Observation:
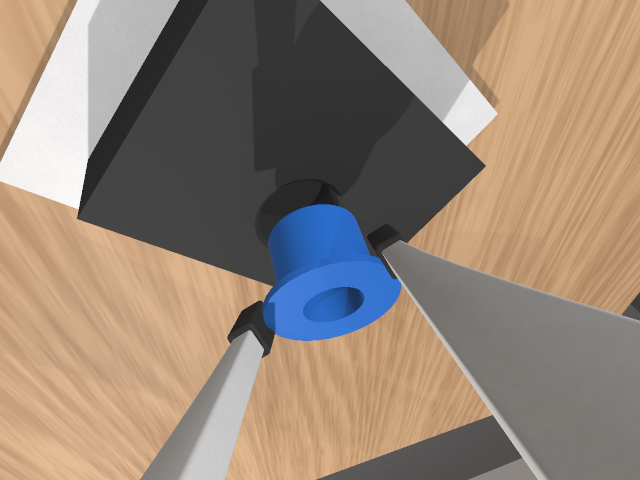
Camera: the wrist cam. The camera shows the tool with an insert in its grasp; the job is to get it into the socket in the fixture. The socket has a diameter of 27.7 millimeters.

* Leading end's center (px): (313, 237)
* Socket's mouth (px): (301, 219)
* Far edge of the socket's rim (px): (313, 245)
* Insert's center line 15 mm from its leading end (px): (325, 277)
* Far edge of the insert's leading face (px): (325, 261)
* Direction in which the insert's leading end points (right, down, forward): [-0.23, -0.74, 0.63]
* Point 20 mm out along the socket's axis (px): (320, 260)
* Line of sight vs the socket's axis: 41°
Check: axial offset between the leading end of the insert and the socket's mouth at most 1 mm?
No
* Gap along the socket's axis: 13.0 mm
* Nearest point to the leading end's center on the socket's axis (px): (313, 244)
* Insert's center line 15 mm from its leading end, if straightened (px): (330, 272)
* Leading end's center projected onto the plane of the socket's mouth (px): (301, 212)
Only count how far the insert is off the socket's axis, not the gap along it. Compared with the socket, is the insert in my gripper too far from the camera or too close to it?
It's too close to the camera.
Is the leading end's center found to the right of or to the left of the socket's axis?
Right
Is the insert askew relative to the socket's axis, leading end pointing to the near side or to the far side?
Near side
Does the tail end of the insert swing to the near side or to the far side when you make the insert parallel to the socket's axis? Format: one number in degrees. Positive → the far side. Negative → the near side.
-6
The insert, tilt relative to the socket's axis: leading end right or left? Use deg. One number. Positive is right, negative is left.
+7
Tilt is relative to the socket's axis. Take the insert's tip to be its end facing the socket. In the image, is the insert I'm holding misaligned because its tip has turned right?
Yes
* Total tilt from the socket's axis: 9°
